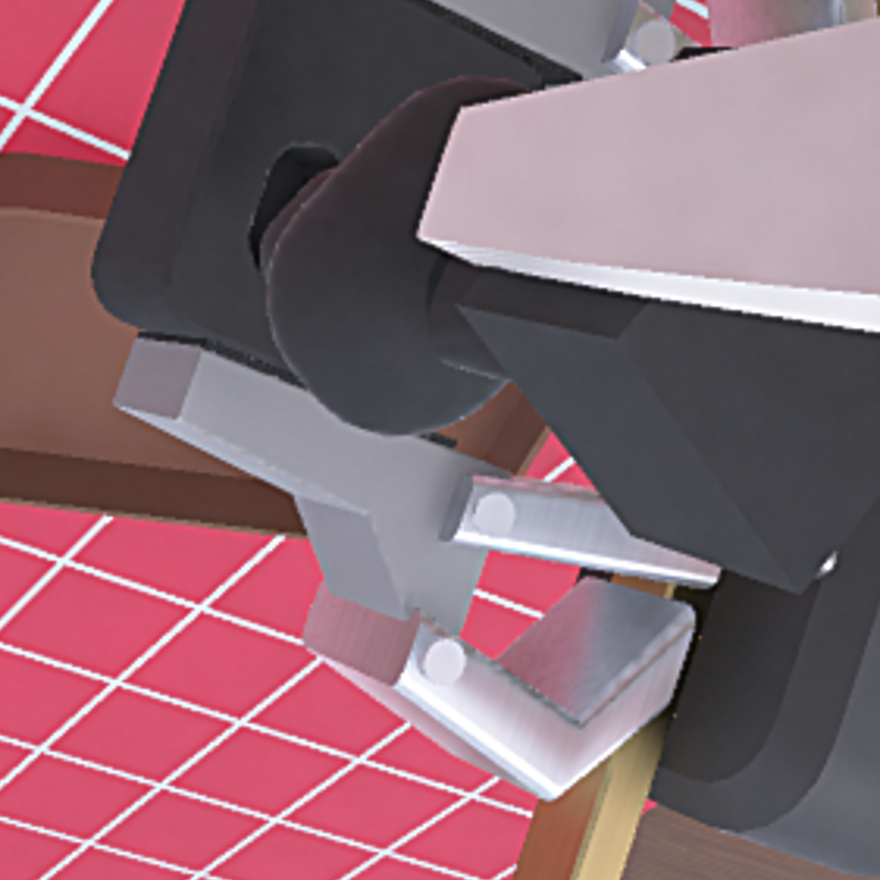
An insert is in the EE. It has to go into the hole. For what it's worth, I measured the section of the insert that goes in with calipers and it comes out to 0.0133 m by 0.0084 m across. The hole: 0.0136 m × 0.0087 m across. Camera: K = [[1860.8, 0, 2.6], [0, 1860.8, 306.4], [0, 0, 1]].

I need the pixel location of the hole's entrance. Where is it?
(301, 213)

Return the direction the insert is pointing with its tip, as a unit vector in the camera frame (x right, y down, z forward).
[-0.40, -0.13, 0.90]

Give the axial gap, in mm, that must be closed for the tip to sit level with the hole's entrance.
10.6 mm

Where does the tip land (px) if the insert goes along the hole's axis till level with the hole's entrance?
(254, 231)

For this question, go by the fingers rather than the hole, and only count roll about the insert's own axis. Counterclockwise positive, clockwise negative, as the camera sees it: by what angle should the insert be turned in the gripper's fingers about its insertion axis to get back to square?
24°

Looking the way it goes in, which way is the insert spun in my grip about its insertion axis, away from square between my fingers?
Clockwise

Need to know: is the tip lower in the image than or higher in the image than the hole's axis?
lower

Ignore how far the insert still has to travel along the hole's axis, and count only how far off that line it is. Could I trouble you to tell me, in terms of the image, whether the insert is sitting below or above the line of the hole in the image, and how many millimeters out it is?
Below, 1.8 mm

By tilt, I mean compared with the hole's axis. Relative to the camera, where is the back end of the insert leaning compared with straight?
Away from the camera

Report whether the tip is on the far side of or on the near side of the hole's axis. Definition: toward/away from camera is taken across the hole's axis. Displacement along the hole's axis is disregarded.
near side

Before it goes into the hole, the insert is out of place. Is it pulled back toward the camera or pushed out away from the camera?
Pulled back

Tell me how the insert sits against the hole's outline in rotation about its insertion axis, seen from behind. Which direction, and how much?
Clockwise, 24 degrees

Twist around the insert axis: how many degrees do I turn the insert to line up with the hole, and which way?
24°, counterclockwise
